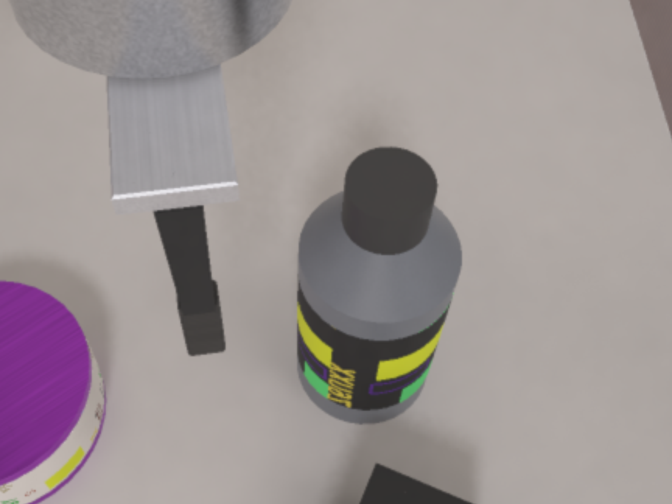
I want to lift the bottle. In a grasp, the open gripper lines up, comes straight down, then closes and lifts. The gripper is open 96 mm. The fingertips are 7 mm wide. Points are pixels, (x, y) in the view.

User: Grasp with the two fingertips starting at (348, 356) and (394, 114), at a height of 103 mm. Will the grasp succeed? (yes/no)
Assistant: yes
